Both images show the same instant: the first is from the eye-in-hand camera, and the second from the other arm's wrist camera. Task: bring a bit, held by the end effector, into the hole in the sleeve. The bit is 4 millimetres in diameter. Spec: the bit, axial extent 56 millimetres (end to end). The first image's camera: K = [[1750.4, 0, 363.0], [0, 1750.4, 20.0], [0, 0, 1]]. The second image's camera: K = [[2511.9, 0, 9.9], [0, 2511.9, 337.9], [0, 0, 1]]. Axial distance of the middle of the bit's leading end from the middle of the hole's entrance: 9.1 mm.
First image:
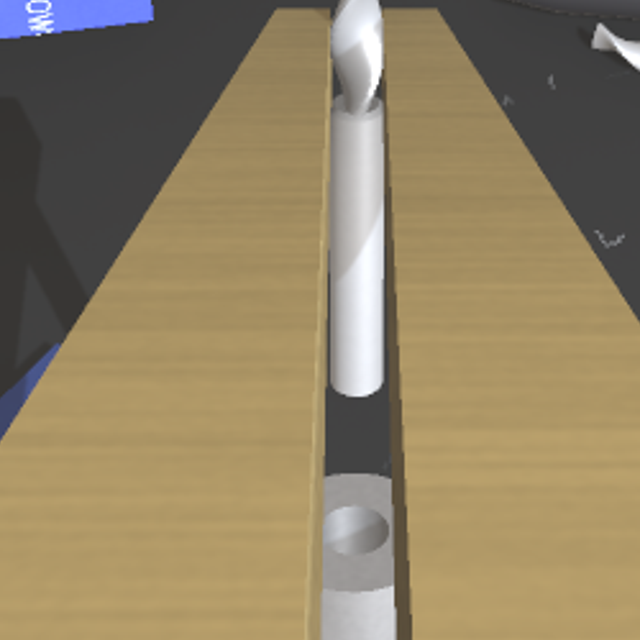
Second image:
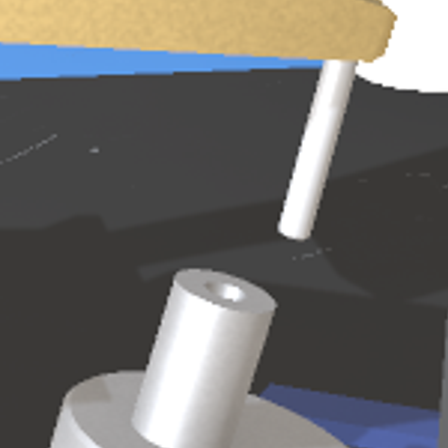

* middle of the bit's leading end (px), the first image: (356, 383)
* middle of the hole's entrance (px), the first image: (354, 530)
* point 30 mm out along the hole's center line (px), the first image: (352, 194)
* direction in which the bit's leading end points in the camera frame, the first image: [0.00, 0.89, 0.47]
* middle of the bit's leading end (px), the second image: (293, 235)
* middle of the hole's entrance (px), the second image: (225, 290)
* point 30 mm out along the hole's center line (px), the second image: (295, 68)
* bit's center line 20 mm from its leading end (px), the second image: (334, 85)
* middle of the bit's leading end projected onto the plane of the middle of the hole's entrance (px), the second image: (272, 300)
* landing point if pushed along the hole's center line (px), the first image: (356, 476)
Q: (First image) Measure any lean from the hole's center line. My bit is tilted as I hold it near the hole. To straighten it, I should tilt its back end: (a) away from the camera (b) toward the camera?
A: a
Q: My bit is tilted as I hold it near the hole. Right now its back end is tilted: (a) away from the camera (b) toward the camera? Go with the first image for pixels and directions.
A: b
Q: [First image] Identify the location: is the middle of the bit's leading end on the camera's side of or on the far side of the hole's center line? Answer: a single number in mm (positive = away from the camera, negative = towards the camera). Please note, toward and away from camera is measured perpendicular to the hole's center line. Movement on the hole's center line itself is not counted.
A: 6.2
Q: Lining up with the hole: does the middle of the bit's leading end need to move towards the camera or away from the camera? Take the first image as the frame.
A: towards
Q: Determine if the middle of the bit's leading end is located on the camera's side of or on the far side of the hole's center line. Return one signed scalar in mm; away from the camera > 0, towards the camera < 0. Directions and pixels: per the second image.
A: 1.8
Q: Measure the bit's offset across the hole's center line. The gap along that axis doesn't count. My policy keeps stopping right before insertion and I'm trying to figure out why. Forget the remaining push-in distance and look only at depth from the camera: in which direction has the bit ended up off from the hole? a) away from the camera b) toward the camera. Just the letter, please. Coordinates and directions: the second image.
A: a
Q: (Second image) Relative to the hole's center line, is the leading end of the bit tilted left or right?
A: right
